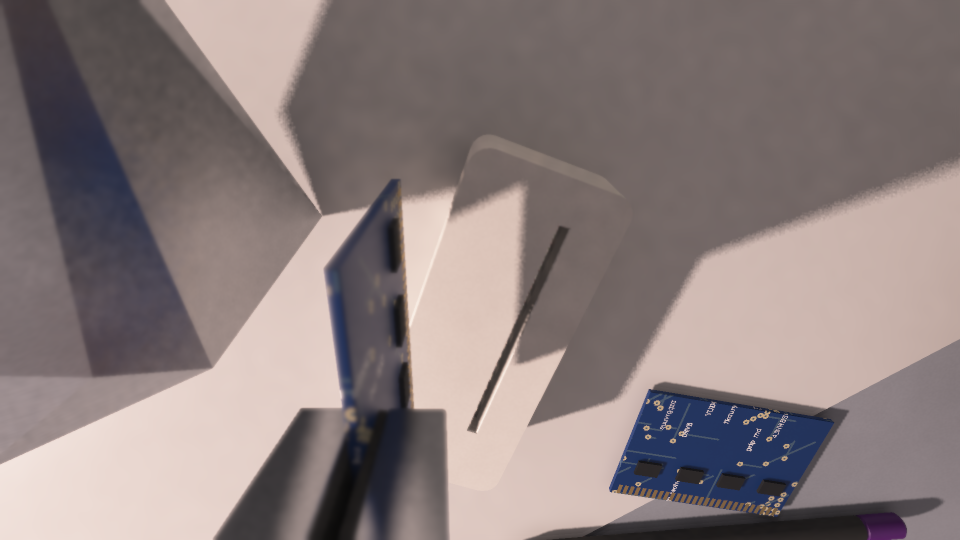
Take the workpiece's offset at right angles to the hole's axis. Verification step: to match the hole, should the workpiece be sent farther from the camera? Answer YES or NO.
YES

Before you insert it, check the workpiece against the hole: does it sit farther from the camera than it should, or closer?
Closer

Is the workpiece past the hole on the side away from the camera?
No

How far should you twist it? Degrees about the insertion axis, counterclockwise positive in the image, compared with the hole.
-19.6

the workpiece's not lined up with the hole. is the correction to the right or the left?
to the right
